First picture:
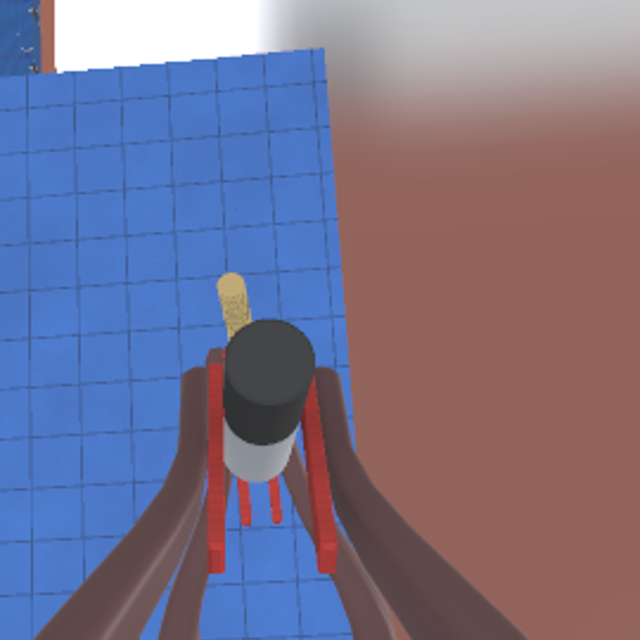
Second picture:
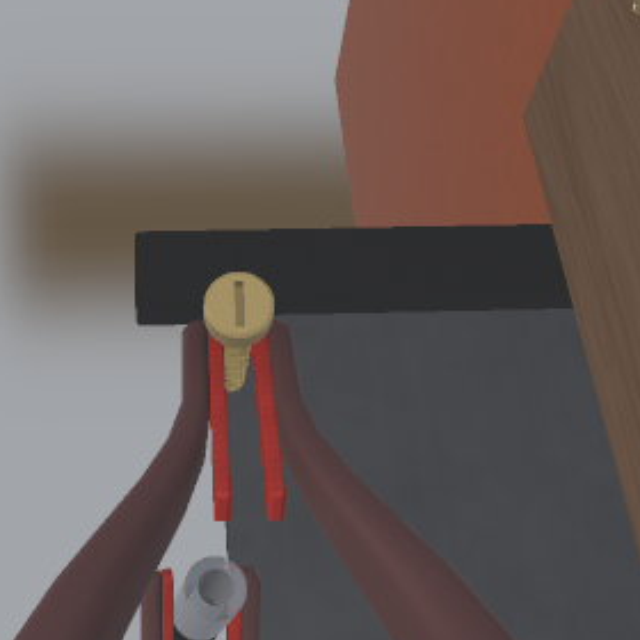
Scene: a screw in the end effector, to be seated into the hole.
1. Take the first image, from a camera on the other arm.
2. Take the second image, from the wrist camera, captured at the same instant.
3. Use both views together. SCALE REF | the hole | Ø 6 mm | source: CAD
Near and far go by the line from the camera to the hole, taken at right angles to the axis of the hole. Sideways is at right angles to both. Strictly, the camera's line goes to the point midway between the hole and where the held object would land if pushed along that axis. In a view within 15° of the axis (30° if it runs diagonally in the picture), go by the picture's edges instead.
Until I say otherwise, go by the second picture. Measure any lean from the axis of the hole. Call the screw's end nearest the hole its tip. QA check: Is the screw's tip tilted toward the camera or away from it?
The tip is tilted 9° away from the camera.
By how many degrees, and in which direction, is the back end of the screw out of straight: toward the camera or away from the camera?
9°, toward the camera
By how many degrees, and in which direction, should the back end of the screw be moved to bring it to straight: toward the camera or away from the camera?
9°, away from the camera
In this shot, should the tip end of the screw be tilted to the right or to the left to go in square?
It should be tilted to the left.
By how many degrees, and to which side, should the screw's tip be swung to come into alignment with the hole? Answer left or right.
3 degrees, left
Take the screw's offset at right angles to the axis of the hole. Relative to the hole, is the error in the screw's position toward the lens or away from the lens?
Away from the lens
